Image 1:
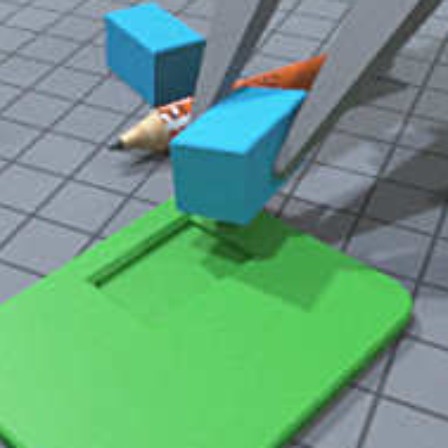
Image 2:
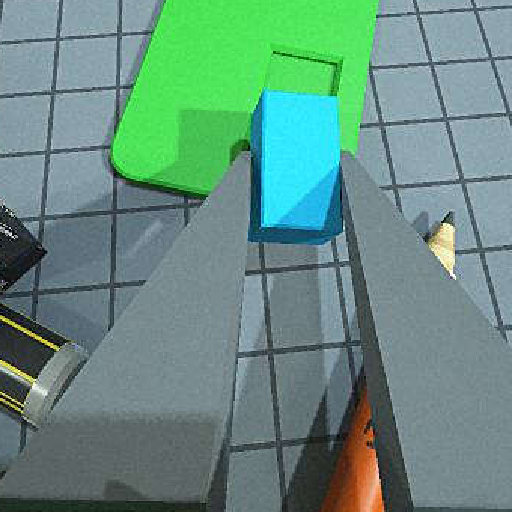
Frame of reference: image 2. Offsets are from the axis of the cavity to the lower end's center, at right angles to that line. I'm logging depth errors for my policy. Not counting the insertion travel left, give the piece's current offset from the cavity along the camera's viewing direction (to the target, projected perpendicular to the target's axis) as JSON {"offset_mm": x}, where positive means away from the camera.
{"offset_mm": -34}
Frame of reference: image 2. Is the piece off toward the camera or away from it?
toward
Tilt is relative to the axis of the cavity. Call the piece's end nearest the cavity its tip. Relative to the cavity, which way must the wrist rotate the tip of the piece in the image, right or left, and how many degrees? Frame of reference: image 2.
Right, 10 degrees
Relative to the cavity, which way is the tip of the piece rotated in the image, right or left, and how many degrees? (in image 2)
Left, 10 degrees
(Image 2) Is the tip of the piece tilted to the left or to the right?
The tip is tilted to the left.
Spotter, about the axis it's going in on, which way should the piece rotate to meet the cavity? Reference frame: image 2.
Clockwise
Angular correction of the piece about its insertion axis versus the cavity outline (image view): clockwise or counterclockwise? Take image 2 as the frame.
clockwise
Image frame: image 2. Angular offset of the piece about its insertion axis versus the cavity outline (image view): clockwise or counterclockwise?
counterclockwise
